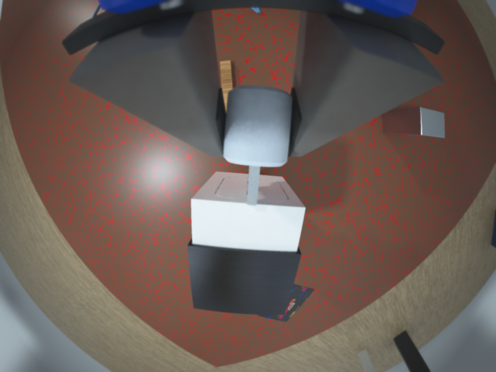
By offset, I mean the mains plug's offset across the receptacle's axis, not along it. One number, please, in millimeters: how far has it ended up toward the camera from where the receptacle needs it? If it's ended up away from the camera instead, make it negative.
+15.9 mm
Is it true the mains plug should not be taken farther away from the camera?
No
